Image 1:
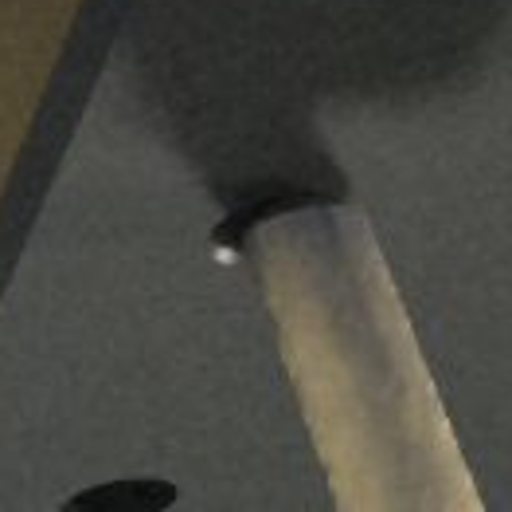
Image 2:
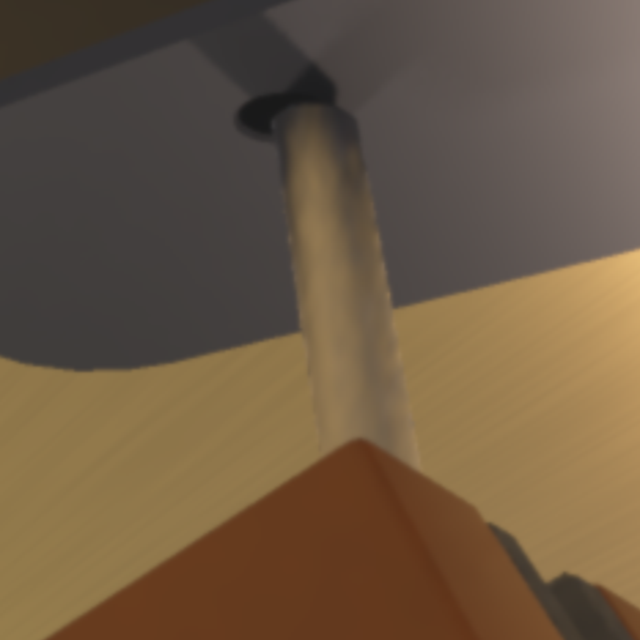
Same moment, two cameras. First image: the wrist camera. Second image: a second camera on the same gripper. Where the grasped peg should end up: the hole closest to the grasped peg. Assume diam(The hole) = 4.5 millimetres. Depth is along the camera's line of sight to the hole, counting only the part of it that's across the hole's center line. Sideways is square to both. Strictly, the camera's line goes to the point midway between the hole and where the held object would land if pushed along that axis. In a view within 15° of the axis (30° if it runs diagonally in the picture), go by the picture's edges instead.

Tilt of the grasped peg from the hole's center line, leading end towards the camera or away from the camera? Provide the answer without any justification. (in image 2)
towards
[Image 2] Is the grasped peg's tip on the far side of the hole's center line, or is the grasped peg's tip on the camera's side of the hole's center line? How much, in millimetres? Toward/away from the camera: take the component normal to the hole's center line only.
camera's side, 0.5 mm
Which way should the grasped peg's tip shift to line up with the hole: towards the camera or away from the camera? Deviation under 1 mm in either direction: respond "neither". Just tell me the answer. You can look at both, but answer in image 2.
neither
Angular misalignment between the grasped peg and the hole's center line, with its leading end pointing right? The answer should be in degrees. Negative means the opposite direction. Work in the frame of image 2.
5
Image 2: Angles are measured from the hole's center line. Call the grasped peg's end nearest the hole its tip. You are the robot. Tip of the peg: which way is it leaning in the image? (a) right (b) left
a
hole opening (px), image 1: (277, 229)
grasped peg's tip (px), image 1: (296, 213)
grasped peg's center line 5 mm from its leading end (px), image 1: (348, 349)
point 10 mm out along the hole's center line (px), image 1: (386, 496)
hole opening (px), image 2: (282, 118)
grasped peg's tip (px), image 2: (313, 114)
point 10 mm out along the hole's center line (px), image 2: (323, 279)
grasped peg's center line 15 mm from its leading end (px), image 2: (356, 377)
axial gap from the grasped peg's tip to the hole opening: 0.3 mm
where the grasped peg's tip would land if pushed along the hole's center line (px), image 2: (312, 110)
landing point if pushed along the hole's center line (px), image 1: (293, 206)
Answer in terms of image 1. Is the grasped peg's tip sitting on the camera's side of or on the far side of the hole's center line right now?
camera's side
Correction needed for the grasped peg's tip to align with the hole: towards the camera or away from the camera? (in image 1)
away
